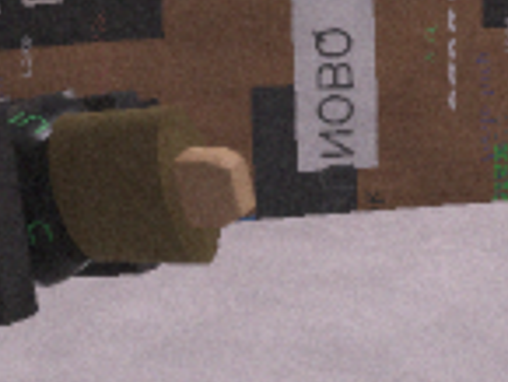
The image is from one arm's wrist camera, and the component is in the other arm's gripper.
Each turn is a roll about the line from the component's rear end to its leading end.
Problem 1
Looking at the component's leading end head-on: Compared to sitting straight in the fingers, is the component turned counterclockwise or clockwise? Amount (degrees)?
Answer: 17.0° counterclockwise

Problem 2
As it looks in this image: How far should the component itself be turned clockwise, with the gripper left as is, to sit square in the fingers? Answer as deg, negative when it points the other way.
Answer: +17.0

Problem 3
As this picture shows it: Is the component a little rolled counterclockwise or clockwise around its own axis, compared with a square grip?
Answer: Counterclockwise

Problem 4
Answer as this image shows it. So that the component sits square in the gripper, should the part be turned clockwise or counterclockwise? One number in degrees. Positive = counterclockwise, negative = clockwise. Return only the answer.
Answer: -17.0
